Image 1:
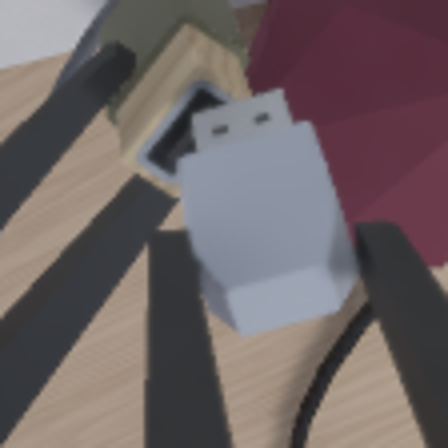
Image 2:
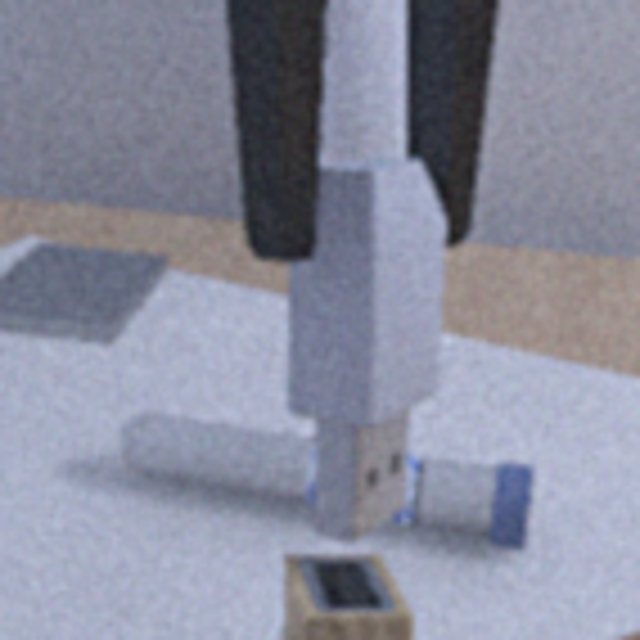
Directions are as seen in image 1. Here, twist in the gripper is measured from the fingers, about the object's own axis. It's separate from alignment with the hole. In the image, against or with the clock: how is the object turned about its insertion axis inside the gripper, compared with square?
against the clock
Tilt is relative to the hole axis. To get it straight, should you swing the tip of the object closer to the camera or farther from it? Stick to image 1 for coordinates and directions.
farther
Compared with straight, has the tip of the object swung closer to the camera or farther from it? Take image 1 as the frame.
closer
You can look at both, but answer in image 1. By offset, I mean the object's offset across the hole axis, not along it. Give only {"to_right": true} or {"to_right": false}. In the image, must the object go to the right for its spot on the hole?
{"to_right": false}
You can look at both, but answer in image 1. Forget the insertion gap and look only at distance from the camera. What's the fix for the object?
Move it away from the camera.
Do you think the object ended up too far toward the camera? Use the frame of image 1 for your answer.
Yes
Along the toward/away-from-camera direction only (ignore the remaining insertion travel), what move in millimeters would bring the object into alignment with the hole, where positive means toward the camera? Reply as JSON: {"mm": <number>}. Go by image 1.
{"mm": -2.5}
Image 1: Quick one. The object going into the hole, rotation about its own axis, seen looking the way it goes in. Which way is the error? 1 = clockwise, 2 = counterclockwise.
1
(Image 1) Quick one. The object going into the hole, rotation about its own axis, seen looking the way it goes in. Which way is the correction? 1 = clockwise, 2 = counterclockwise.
2
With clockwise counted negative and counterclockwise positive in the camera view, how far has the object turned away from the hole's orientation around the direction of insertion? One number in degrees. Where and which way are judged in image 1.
-35.3°
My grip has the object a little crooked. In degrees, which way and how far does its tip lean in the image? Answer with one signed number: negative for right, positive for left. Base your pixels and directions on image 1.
-2.4°
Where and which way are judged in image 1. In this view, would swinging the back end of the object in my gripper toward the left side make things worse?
Yes
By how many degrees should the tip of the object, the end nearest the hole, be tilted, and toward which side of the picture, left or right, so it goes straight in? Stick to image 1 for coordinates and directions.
2.4° to the left
